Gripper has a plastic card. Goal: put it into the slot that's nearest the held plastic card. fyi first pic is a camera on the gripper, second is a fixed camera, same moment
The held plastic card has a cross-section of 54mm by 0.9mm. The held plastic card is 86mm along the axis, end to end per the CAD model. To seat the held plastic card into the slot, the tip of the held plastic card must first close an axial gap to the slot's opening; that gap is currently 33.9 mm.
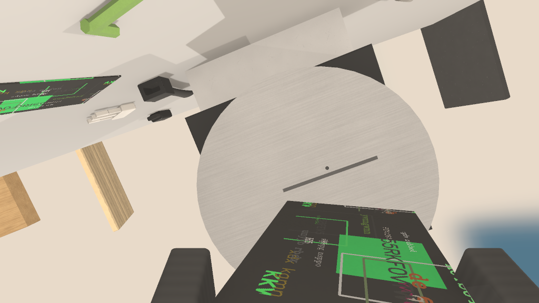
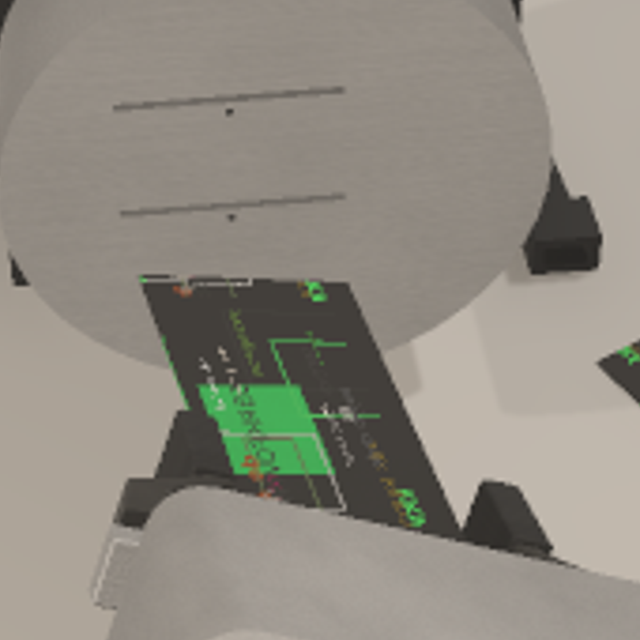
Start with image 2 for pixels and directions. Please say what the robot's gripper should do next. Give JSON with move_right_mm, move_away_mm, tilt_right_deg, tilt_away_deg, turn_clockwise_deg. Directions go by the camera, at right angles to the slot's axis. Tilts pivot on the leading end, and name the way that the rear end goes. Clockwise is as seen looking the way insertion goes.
{"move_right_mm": -0.4, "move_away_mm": 7.5, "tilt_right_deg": -11, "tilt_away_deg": -7, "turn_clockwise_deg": -21}
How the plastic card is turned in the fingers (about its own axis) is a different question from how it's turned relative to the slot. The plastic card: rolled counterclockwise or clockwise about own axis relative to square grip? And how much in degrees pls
0°
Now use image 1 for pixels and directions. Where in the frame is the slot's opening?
(329, 174)
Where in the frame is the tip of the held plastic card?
(347, 206)
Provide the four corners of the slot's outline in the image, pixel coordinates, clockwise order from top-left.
(283, 188), (376, 155), (377, 159), (284, 192)
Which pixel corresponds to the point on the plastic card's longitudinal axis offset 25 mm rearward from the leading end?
(346, 227)
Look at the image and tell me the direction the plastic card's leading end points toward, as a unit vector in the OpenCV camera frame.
[0.27, -0.12, 0.96]
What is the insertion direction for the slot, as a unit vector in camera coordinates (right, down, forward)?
[0.06, -0.14, 0.99]
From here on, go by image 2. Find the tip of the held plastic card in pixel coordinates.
(244, 279)
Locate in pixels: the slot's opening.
(231, 205)
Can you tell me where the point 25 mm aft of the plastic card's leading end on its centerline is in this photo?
(278, 360)
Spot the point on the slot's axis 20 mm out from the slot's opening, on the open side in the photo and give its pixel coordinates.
(240, 261)
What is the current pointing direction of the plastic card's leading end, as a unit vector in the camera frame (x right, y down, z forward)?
[-0.24, -0.66, 0.72]
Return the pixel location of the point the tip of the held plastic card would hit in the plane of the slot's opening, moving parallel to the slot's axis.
(229, 182)
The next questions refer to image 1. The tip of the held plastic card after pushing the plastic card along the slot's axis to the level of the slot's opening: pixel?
(334, 186)
